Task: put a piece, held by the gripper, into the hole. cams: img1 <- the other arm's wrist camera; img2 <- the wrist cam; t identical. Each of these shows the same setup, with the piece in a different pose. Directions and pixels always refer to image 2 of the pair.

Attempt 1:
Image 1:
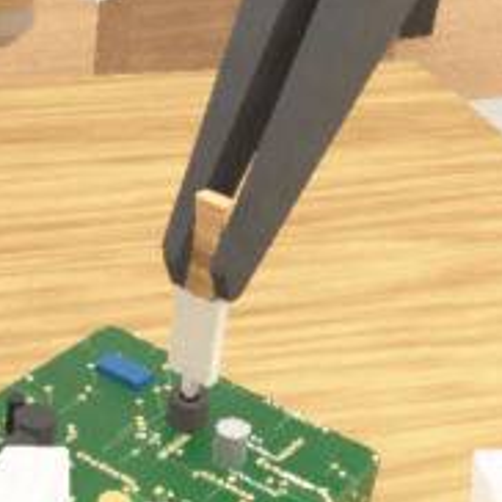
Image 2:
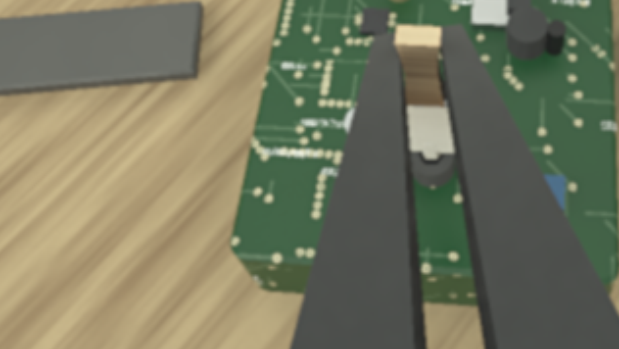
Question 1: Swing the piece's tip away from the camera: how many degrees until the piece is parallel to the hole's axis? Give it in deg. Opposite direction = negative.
0
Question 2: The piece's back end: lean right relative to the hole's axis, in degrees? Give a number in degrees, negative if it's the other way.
0
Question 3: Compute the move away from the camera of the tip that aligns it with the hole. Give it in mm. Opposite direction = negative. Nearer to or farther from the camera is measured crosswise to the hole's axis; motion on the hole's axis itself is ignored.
0.1
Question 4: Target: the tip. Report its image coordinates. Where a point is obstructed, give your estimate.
(432, 154)
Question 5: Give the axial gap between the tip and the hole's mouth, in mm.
0.2

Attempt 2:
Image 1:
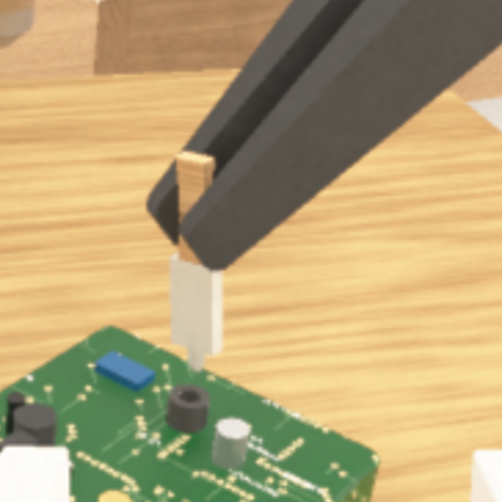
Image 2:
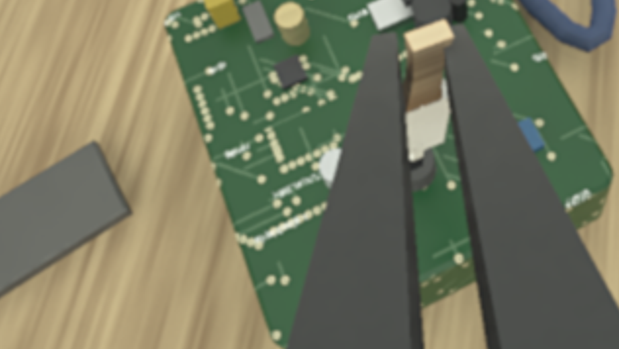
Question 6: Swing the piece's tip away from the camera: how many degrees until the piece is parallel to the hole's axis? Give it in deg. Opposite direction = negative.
1
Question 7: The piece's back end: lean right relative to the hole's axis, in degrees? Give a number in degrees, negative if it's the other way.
9
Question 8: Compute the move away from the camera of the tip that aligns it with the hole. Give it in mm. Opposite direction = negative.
1.3
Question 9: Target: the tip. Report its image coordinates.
(413, 155)
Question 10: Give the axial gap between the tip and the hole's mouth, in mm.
5.4

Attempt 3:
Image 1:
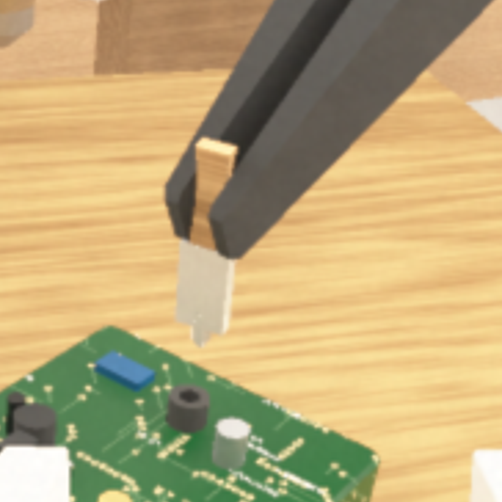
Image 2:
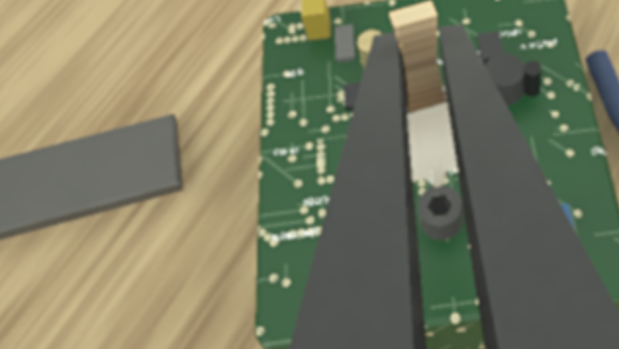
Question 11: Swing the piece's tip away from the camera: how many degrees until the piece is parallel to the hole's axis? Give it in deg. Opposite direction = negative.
6
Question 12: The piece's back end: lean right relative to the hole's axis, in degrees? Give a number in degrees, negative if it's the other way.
0
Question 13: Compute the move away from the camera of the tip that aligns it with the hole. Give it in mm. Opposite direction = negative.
1.3
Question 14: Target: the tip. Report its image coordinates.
(437, 182)
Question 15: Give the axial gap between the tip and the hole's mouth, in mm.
10.6

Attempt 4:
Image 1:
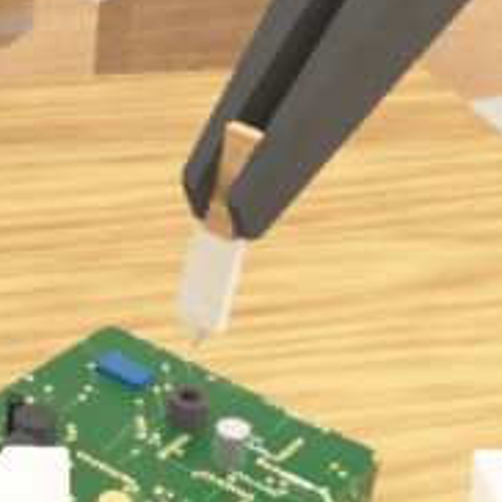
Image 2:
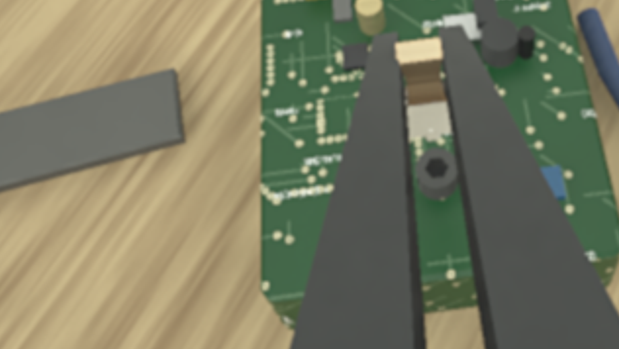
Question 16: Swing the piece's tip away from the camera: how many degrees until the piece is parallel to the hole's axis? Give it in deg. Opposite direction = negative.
-9
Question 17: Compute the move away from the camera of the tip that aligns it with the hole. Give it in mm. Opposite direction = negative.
-1.2
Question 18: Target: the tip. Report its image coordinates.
(432, 134)
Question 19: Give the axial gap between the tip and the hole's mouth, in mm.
11.6

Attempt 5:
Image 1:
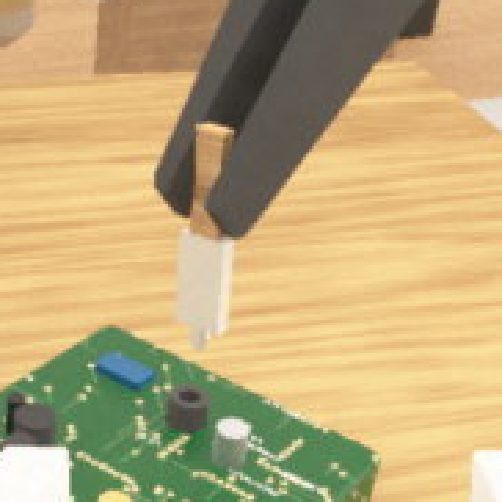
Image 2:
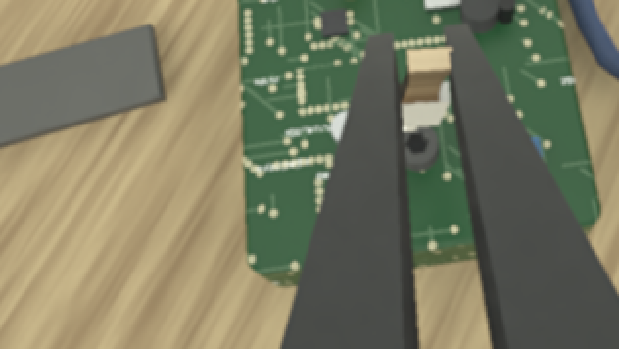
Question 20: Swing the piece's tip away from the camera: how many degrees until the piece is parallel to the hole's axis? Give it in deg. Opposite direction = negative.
-5
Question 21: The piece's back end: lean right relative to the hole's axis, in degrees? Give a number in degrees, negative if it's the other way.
7
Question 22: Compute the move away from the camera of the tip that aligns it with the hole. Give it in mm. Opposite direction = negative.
-0.6
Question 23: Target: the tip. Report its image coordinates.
(408, 124)
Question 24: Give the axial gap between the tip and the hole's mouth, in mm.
10.9

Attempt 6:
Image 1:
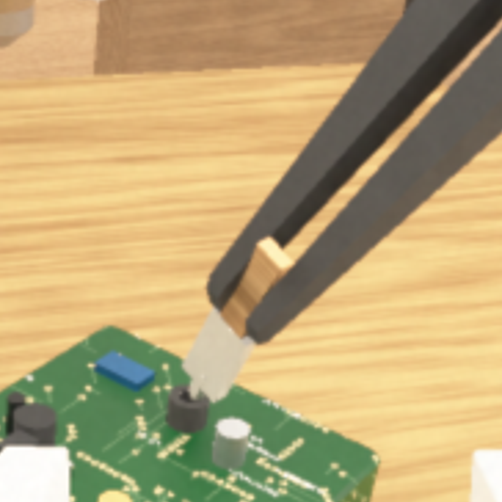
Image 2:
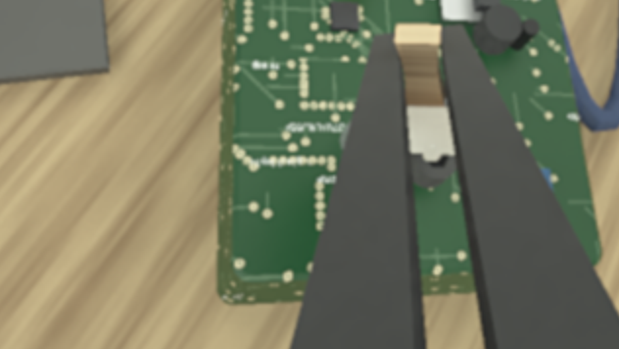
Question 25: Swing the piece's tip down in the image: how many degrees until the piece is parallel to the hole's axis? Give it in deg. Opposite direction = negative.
-5
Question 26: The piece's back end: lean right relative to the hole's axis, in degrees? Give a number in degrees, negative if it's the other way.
-21
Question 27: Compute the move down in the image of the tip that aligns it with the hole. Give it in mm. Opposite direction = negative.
-0.2
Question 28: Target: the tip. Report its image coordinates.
(432, 156)
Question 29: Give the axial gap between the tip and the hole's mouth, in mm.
0.5
